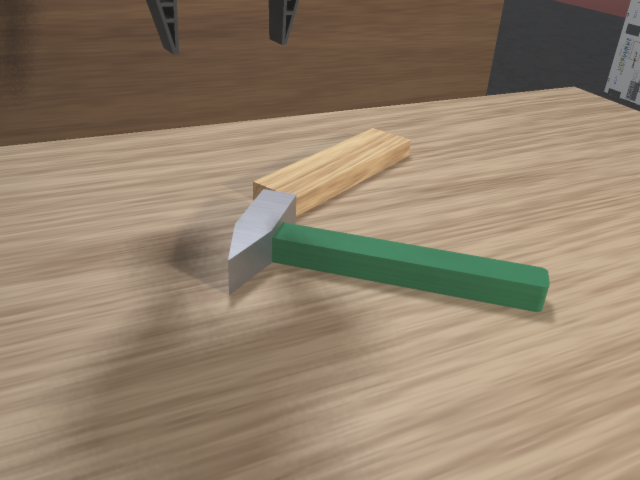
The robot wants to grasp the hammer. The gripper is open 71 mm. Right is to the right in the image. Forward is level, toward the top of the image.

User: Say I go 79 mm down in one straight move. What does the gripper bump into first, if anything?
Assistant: Nothing
